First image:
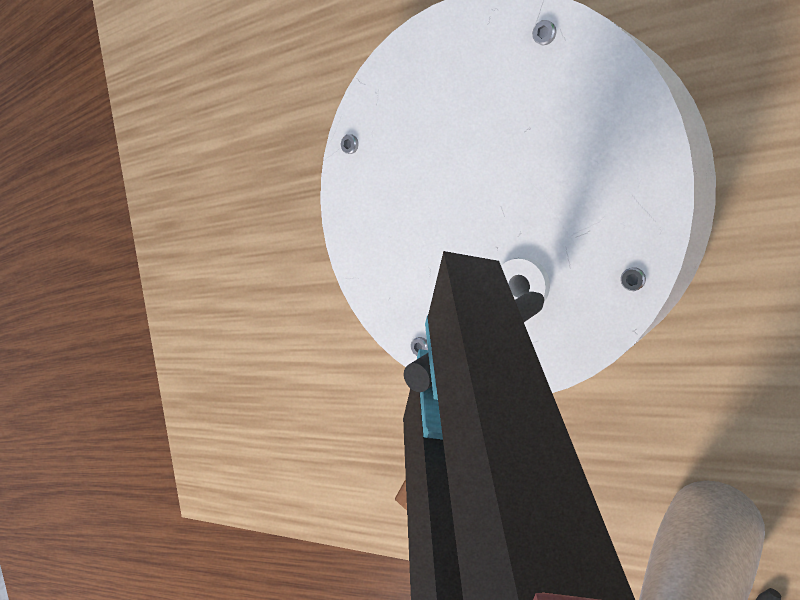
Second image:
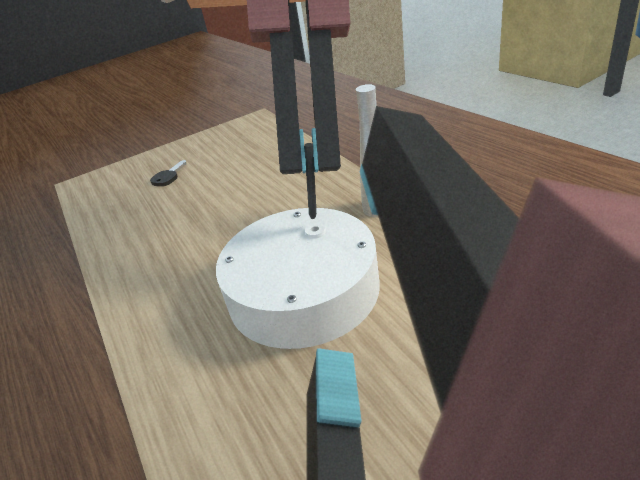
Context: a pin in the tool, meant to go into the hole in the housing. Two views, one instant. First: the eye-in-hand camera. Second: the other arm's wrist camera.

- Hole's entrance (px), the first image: (519, 286)
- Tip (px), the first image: (537, 299)
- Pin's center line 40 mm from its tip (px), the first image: (445, 359)
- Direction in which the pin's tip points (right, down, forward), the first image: [0.56, -0.26, 0.79]
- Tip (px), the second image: (312, 217)
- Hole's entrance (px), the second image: (314, 228)
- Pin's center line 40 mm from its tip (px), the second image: (309, 159)
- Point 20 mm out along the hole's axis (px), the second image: (309, 201)
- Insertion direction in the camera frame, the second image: [0.15, 0.79, 0.59]
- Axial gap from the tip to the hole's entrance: 3.9 mm
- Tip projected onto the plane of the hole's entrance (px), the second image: (313, 223)
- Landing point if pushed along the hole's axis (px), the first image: (544, 296)
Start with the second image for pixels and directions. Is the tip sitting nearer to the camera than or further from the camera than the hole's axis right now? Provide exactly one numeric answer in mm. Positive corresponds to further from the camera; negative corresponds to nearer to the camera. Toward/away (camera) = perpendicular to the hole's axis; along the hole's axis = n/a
+6.4
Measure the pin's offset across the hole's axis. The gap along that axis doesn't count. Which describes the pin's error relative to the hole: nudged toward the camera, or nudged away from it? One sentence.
It's nudged away from the camera.
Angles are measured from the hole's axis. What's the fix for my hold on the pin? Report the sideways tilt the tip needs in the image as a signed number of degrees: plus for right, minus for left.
6°
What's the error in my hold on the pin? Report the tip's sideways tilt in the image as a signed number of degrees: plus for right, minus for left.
-6°
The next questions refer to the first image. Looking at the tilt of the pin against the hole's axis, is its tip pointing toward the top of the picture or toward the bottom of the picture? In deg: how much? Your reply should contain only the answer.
Up, 5°
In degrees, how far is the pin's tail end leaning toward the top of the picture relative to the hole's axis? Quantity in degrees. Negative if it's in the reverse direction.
-5
